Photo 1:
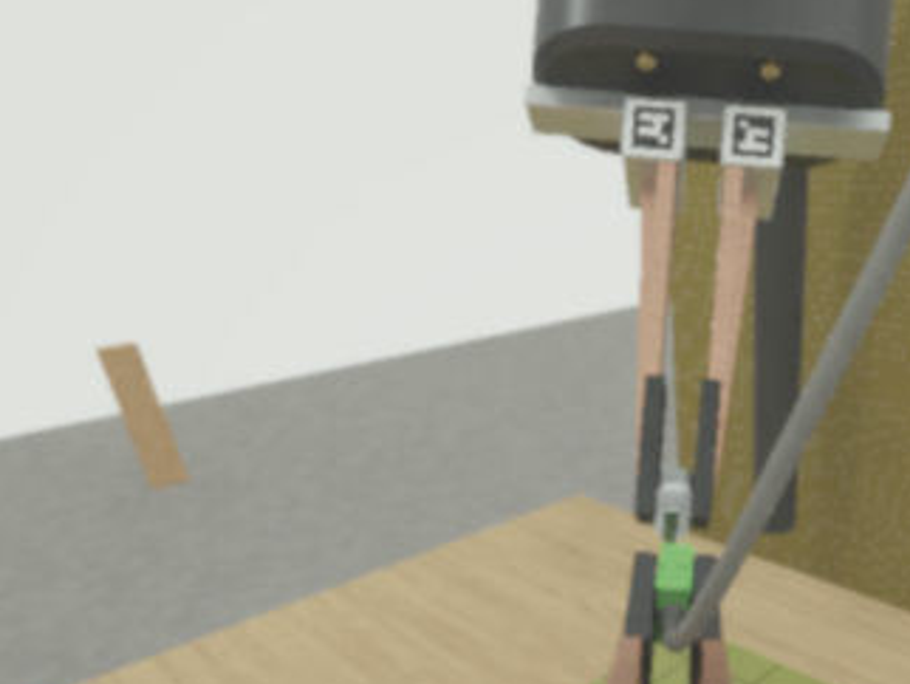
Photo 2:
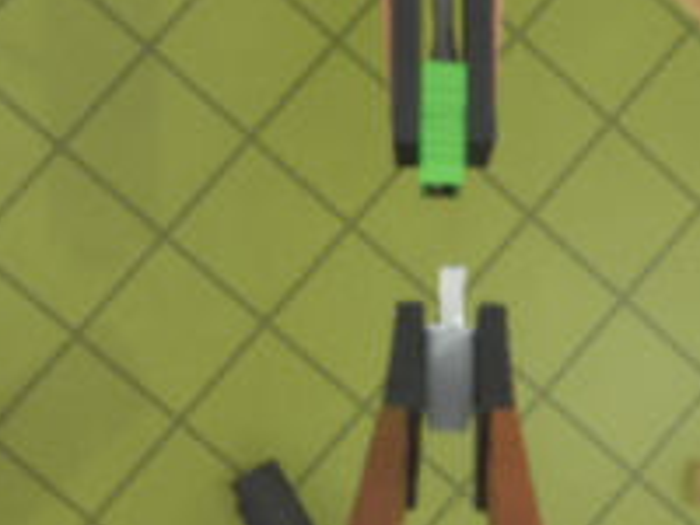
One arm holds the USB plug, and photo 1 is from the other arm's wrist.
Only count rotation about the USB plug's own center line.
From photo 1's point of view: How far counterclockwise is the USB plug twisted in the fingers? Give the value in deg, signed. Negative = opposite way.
0
